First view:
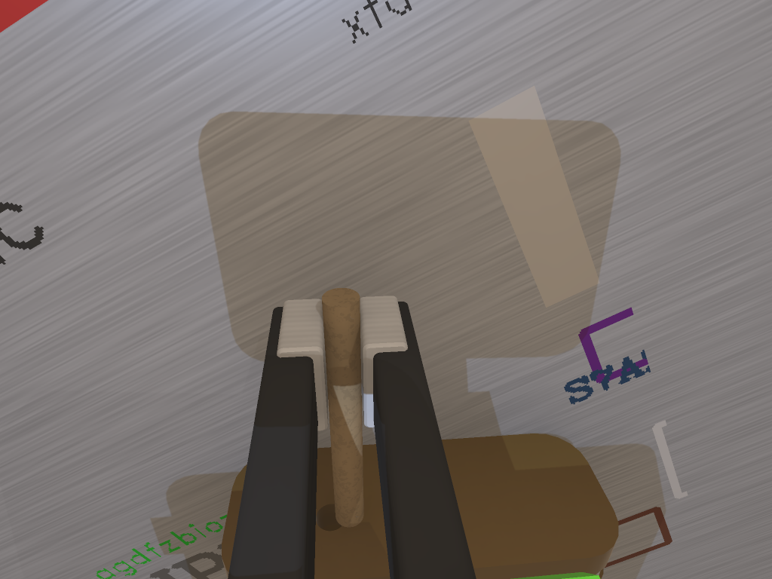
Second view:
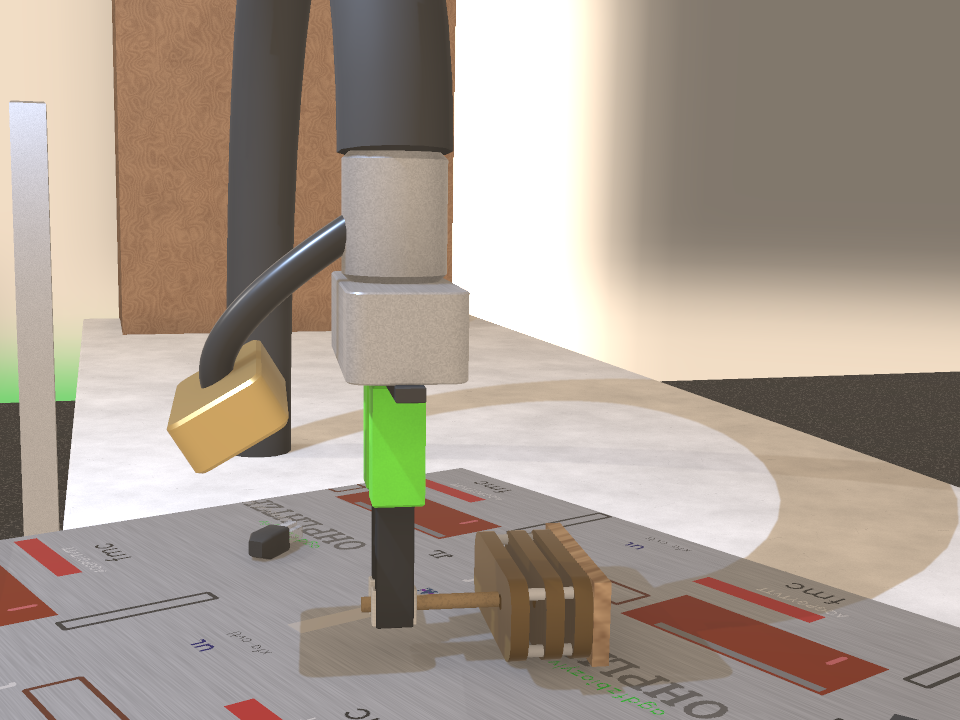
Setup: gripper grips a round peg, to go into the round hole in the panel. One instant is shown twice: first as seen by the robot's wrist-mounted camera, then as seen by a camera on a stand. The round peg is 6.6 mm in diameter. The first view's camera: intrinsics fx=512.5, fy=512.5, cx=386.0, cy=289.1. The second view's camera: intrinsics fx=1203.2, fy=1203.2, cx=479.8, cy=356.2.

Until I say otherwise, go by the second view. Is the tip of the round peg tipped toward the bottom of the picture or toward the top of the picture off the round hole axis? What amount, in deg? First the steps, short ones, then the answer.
Tip at (497, 599)
50 mm back along its center line: (382, 603)
If it were straight, that would be at (382, 603)
The difference has a component of 0.0 px toward the bottom of the picture
At about 2.39 px/mm, that's 0.0 / 2.39 = 0.0 mm
Its tail end leans asin(0.0 / 50) = 0° that way
Final answer: 0 degrees
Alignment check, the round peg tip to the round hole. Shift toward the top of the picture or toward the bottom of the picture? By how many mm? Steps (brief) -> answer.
Tip at (497, 599), round hole at (500, 602)
Gap along the axis ≈ 0.1 mm
Pushed straight in, it lands at (498, 599)
Its miss has a component of 3.0 px toward the top of the picture
Scale that way ≈ 2.36 px/mm
Offset = 3.0 / 2.36 = 1.3 mm
Final answer: Down, 1.3 mm
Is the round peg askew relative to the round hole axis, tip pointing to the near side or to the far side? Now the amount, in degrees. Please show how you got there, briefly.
If it were straight, the round peg would be seen about 80° from end-on
It's seen about 80° from end-on
Its tail end leans 80 - 80 = 0°
Final answer: 0 degrees
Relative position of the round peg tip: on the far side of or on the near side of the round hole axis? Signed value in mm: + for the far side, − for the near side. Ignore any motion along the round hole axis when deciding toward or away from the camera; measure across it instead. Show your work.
The second view: tip at (497, 599), round hole at (500, 602)
The first view: tip at (349, 514), round hole at (331, 517)
Let g be the gap along the axis, d the offset away from the second view's camera, and s the offset downward in the second view
s ≈ -1.3 mm
In the second view it looks 0.9 mm out along the axis: 0.98 g + 0.18 d = 0.9
In the first view it looks 4.3 mm across the axis (right is positive): 0.96 d - 0.28 s = 4.3
Solving: g = 0.2 mm, d = 4.1 mm
Final answer: 4.1
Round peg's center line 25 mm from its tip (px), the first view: (346, 437)
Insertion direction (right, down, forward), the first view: [-0.01, 0.86, 0.51]
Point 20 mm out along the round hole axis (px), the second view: (454, 603)
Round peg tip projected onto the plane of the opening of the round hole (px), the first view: (349, 514)
